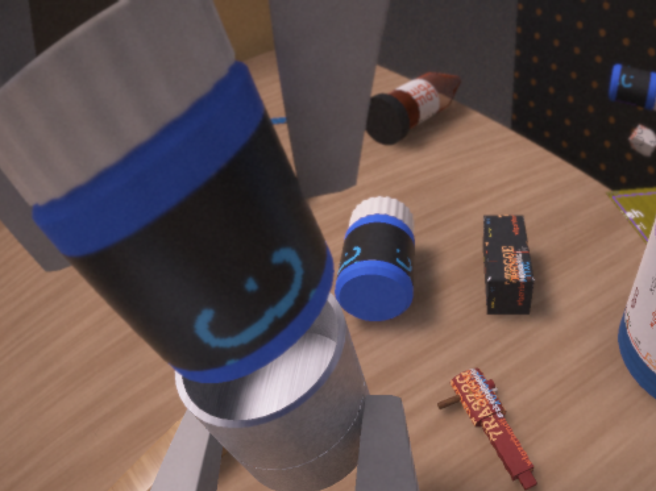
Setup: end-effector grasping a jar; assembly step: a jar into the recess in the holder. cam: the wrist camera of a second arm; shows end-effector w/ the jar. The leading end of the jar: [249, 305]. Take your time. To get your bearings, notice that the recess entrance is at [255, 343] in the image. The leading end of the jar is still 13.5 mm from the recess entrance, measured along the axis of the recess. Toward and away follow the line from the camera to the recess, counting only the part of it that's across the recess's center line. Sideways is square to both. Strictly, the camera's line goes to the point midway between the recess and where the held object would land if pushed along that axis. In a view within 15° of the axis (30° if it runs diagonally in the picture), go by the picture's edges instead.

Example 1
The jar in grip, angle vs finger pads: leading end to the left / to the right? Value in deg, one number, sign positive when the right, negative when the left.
11
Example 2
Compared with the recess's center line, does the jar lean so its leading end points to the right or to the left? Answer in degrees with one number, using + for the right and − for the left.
7
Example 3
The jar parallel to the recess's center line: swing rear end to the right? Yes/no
yes
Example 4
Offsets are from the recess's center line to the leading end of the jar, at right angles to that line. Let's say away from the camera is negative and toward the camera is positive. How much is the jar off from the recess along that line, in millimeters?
+5.3 mm
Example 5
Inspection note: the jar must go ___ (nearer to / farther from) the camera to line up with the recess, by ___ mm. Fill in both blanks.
Farther from, 5.3 mm
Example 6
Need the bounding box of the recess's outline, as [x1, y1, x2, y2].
[181, 281, 337, 419]
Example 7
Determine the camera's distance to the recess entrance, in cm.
9.0 cm
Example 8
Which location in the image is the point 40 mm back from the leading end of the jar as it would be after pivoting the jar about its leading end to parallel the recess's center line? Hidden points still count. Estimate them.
[141, 59]
